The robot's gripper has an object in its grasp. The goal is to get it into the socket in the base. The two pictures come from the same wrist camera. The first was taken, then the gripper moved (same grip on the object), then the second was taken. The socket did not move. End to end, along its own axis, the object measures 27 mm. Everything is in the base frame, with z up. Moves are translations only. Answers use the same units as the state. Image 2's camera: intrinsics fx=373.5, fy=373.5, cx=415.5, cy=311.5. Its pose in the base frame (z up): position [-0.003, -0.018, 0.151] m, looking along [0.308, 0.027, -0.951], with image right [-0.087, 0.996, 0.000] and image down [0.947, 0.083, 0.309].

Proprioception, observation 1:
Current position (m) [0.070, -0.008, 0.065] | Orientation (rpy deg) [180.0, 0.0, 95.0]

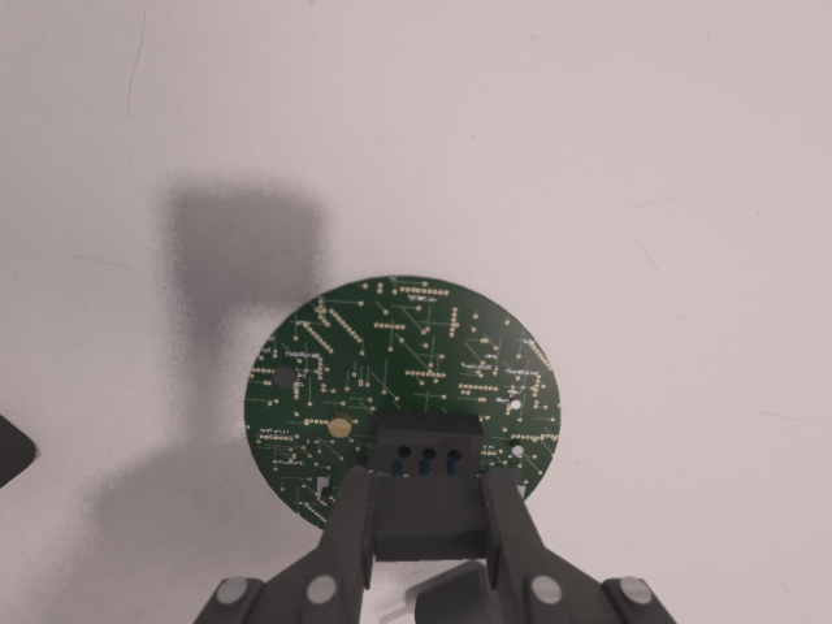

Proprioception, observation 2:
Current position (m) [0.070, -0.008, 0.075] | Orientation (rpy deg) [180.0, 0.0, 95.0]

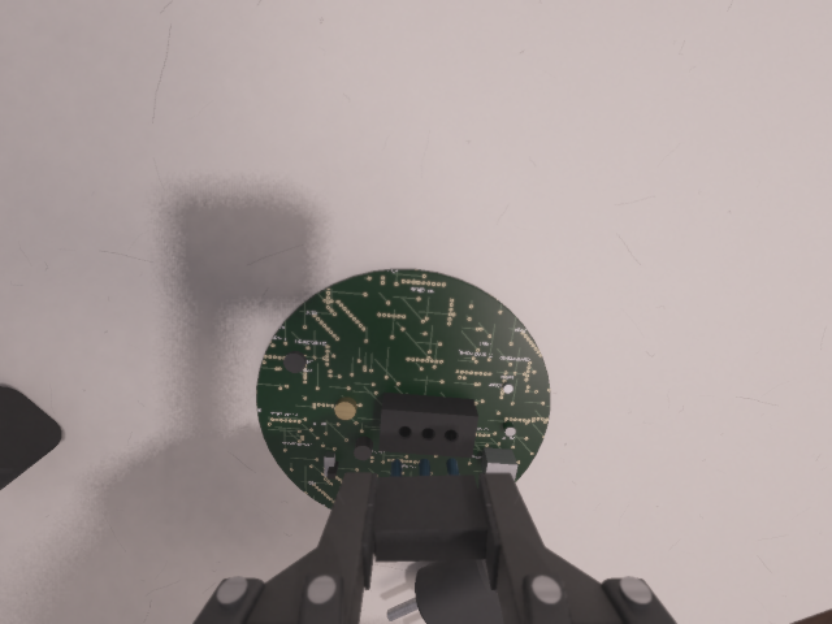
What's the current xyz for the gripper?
[0.070, -0.008, 0.075]

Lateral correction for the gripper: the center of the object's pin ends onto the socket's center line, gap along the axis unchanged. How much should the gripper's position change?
[0.004, 0.002, 0.000]

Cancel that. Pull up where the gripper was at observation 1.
[0.070, -0.008, 0.065]
